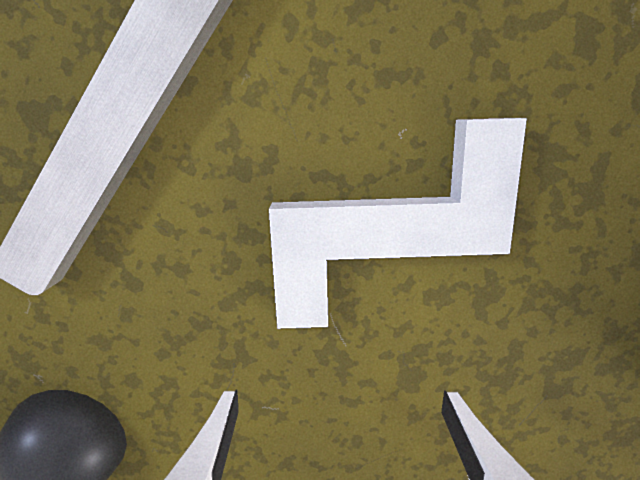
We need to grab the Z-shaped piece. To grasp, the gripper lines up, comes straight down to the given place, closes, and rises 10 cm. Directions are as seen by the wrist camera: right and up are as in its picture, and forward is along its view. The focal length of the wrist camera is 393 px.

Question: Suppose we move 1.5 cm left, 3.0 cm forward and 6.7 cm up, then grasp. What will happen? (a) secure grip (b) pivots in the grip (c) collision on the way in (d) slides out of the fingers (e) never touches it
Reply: c
